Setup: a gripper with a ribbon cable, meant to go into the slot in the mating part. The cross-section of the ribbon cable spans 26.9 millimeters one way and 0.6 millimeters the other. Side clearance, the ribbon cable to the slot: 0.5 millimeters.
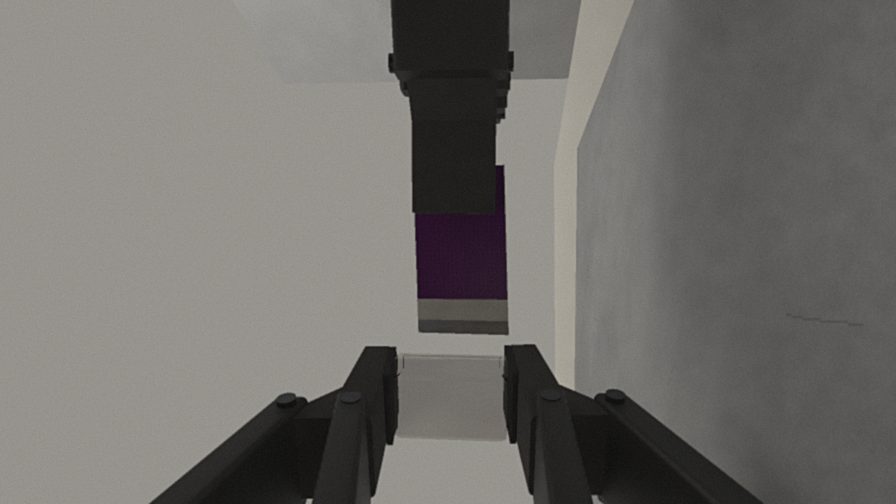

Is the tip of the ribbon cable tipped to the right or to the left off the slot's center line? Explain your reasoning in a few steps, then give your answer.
Tip at (462, 333)
30 mm back along its center line: (459, 229)
If it were straight, that would be at (463, 229)
The difference has a component of 3.8 px to the left
At about 3.5 px/mm, that's 3.8 / 3.5 = 1.1 mm
Its rear end leans asin(1.1 / 30) = 2° that way, so its tip points to the right
=> right

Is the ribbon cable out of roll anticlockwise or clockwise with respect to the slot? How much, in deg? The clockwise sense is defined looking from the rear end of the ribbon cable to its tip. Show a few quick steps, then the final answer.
Across its tip, its midline runs from (420, 332) to (506, 335)
Matched to the slot, that would run from (418, 334) to (507, 333)
So it's rolled about 12° clockwise
=> 12° clockwise

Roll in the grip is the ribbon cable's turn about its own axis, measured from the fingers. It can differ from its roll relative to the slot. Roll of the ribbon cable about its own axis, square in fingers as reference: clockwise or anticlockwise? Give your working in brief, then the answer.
Across its tip, its midline runs from (420, 332) to (506, 335)
Square in the fingers, that would run from (418, 334) to (507, 333)
So it's rolled about 12° clockwise
=> clockwise
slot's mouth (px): (451, 356)
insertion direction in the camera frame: [0.00, 1.00, 0.05]
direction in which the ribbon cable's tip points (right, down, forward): [0.03, 1.00, 0.05]
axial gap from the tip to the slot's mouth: 6.6 mm
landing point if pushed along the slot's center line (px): (462, 356)
